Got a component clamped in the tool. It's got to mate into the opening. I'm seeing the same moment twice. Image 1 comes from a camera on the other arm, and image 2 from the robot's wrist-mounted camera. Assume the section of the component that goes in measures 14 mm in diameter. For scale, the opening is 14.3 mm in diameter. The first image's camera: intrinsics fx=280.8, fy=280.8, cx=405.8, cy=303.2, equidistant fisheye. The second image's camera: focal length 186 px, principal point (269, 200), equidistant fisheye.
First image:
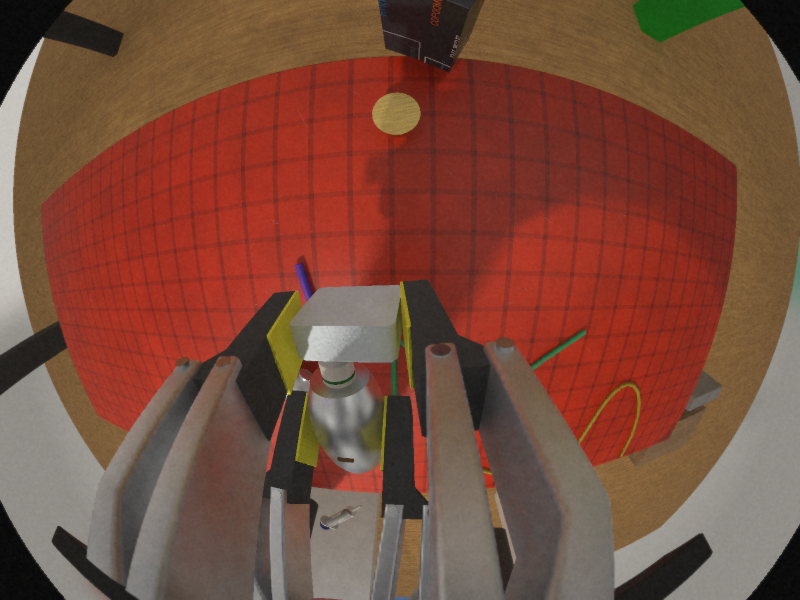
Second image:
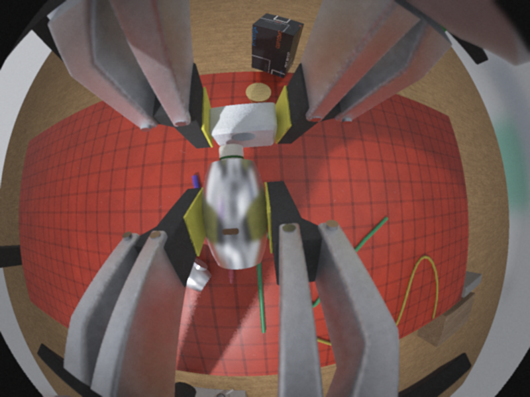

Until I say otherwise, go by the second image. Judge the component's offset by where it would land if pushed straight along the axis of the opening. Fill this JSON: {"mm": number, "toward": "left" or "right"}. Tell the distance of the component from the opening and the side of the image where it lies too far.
{"mm": 7.7, "toward": "left"}

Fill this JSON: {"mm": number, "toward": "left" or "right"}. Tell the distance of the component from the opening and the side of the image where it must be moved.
{"mm": 7.7, "toward": "right"}

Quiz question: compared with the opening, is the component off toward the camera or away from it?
Away from it
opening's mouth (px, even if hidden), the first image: (351, 348)
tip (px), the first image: (334, 358)
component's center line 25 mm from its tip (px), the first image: (345, 402)
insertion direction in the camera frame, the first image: [-0.05, -0.91, -0.42]
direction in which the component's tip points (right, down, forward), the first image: [-0.05, -0.91, -0.42]
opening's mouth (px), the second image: (243, 137)
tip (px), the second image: (231, 147)
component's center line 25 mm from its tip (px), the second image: (233, 190)
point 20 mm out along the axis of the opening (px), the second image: (245, 170)
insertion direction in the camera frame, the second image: [-0.07, -1.00, -0.02]
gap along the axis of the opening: 5.4 mm
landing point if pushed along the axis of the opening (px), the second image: (230, 138)
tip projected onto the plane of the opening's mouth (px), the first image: (332, 347)
